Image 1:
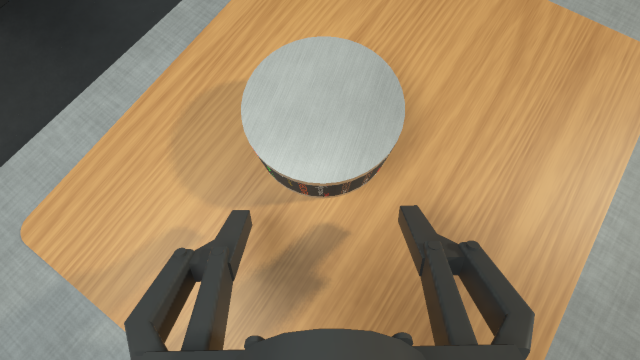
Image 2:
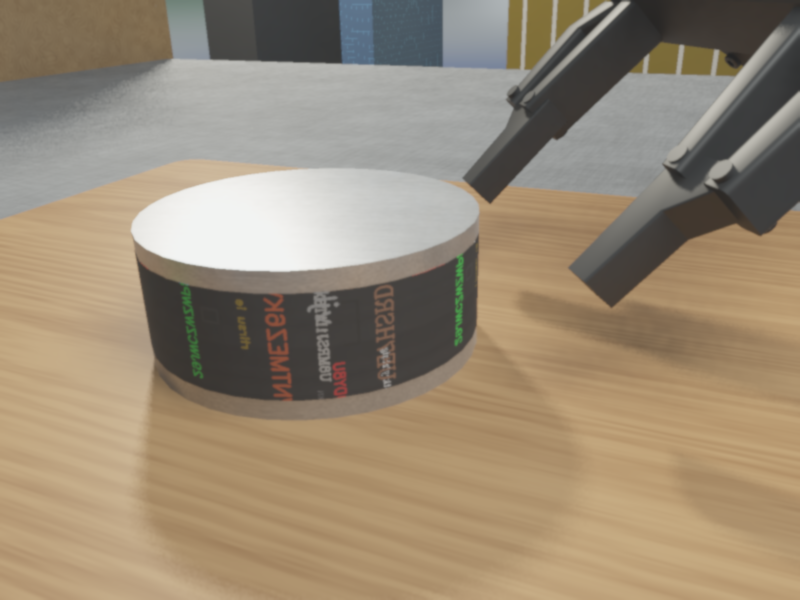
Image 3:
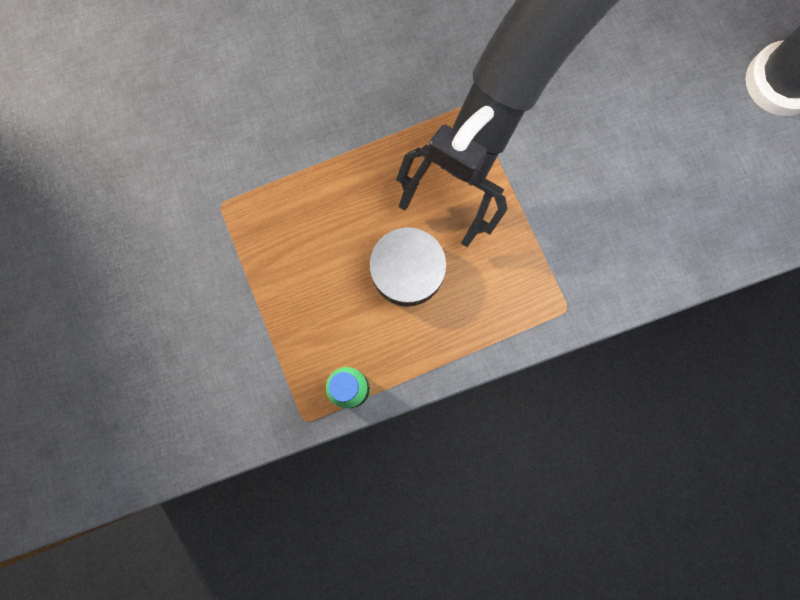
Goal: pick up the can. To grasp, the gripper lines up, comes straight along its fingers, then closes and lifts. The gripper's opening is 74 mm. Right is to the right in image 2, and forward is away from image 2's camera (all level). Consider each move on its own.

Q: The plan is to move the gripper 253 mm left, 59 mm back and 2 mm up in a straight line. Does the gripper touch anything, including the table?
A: Yes

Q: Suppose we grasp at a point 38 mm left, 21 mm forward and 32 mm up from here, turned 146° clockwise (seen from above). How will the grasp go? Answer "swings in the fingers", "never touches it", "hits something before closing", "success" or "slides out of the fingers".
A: never touches it

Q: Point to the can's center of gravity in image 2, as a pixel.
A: [314, 273]

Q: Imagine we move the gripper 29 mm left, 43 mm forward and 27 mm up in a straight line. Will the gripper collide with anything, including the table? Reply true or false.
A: false

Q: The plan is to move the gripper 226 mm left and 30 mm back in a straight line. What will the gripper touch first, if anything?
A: The can
